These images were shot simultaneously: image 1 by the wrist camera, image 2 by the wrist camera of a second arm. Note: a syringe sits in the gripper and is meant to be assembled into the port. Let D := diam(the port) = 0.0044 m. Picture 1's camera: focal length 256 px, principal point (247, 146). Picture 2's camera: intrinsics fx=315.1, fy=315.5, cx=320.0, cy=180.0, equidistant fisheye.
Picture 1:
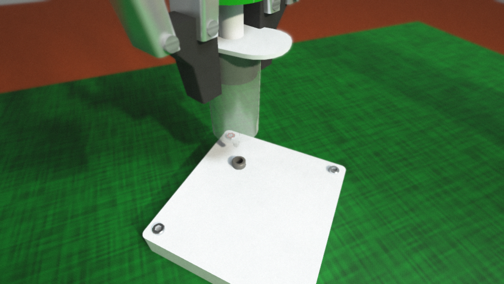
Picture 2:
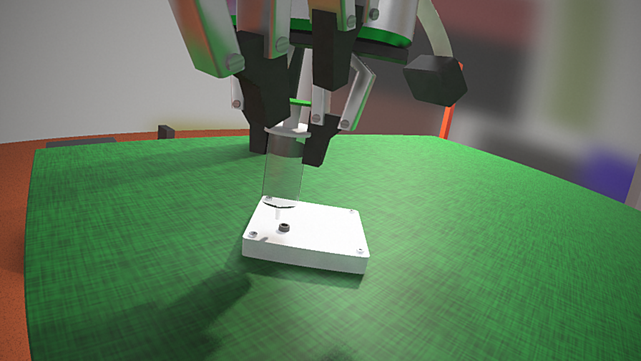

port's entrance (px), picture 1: (238, 160)
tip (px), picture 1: (236, 145)
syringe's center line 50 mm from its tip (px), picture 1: (232, 51)
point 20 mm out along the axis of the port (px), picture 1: (237, 131)
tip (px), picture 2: (277, 218)
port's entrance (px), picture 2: (284, 225)
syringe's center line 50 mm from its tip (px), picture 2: (288, 138)
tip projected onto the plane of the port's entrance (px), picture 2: (276, 226)
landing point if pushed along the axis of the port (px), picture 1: (236, 152)
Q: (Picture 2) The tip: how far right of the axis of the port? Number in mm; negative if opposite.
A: -5.0
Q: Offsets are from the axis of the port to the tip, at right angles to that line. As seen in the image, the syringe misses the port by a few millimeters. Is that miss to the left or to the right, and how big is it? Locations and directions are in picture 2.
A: To the left, 5.0 mm
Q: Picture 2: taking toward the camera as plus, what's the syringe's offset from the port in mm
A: +3.5 mm
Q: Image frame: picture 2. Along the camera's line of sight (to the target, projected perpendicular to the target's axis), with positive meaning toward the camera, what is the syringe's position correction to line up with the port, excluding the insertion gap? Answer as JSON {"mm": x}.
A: {"mm": -3.5}
